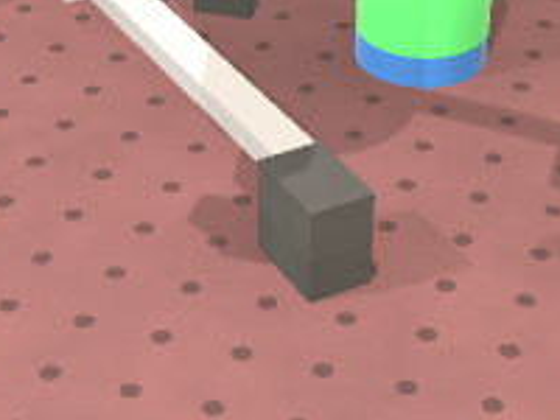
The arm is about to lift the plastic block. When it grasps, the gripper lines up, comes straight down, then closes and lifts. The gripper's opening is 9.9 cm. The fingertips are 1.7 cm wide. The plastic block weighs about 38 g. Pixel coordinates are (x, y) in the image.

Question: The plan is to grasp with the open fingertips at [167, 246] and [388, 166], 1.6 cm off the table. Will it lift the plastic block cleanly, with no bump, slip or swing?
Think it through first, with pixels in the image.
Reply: Way in: clear.
The fingers overlap it by 2.5 cm from their tips.
Width at the pads: 2.6 cm
Once gripped, the pads press on it head-on.
Weight: about 38 g
Center of mass: [314, 221], 1.8 cm horizontally from the middle of where it's gripped
The pads can hold that.
Answer: Yes.
